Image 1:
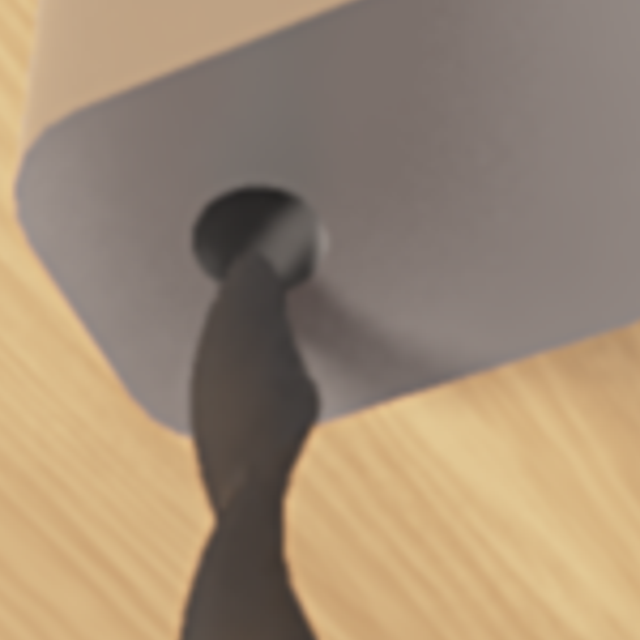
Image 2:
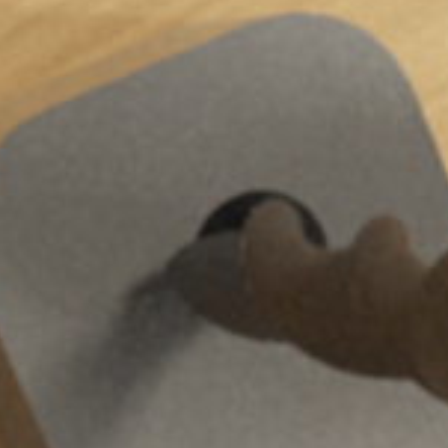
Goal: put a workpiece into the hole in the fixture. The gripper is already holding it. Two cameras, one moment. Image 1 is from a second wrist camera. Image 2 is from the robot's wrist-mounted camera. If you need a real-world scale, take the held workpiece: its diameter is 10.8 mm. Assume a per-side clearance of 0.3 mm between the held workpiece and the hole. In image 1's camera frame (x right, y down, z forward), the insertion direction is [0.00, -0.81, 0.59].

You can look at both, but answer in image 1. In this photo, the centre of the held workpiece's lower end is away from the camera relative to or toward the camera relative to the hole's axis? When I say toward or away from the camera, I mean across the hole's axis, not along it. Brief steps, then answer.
Image 1: leading end at (258, 301), hole at (258, 242)
Image 2: leading end at (231, 261), hole at (261, 259)
Let g be the gap along the axis, d the offset away from image 1's camera, and s the offset to the right in image 1
s ≈ 0.0 mm
In image 1 it looks 4.7 mm out along the axis: 0.62 g + 0.79 d = 4.7
In image 2 it looks -2.2 mm out along the axis: 0.27 g - 0.95 d + 0.18 s = -2.2
Solving: g = 3.4 mm, d = 3.3 mm
Answer: Away

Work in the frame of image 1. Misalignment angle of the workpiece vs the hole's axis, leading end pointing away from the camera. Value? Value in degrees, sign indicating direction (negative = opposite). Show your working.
Leading end at (258, 301)
30 mm back along its center line: (252, 568)
If it were straight, that would be at (252, 564)
The difference has a component of 4.4 px away from the camera
At about 9.14 px/mm, that's 4.4 / 9.14 = 0.5 mm
Its rear end leans asin(0.5 / 30) = 1° that way, so its leading end points toward the camera
Answer: -1
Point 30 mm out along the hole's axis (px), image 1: (253, 499)
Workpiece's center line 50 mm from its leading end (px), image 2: (435, 309)
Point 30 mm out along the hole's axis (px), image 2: (378, 284)
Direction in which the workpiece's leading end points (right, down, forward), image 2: [-0.43, -0.02, 0.90]
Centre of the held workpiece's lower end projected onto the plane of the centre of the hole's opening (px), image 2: (220, 259)
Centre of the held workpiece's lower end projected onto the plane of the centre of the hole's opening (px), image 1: (258, 274)

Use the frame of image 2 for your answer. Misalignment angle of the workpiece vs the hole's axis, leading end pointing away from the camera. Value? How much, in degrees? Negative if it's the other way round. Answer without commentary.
+1
